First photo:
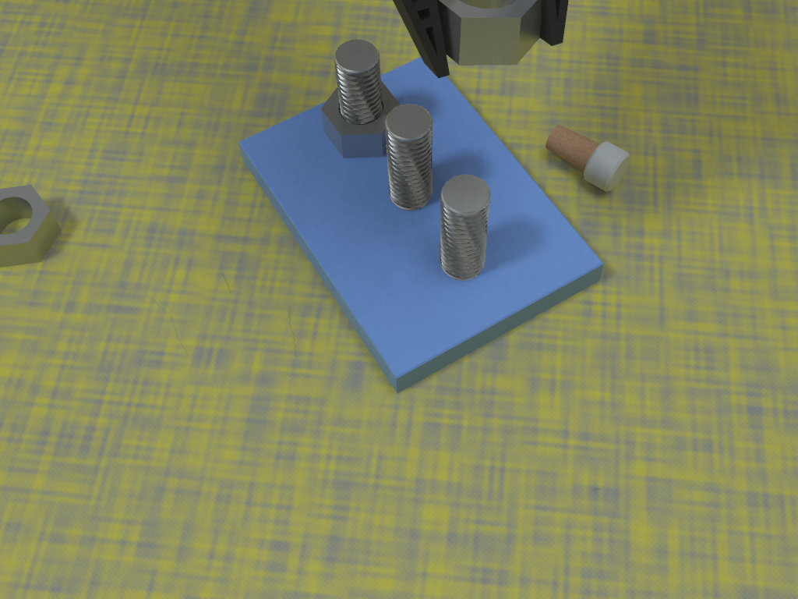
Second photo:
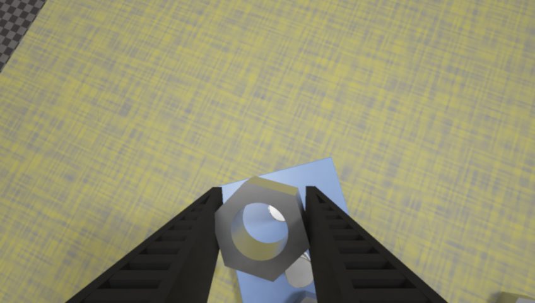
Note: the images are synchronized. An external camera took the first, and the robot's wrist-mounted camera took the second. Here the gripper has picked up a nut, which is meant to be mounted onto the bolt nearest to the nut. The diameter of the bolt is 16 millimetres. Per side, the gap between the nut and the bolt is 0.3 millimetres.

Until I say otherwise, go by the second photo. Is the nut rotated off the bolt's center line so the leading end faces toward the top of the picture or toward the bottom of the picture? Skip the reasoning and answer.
up
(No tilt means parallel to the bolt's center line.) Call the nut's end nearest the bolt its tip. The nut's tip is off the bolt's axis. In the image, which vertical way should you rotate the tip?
Down
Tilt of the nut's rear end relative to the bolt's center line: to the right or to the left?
left
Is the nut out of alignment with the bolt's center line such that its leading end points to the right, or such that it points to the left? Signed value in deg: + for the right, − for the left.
6
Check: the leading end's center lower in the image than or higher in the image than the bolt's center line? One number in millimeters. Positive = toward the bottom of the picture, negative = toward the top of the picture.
4
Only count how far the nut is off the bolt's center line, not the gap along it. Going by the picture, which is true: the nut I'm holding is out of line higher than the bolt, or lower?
lower
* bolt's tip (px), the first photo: [465, 193]
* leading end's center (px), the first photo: [483, 39]
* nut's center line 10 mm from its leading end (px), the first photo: [486, 5]
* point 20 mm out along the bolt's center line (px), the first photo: [467, 153]
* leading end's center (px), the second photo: [267, 218]
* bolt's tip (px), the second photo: [282, 207]
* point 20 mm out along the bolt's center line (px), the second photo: [282, 206]
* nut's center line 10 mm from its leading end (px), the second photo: [261, 227]
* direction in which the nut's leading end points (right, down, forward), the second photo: [0.17, -0.04, 0.99]
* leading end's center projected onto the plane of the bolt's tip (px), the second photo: [274, 214]
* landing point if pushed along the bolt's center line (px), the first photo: [475, 179]
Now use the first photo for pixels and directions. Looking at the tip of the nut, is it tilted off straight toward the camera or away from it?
Toward
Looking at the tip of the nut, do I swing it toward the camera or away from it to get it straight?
Away
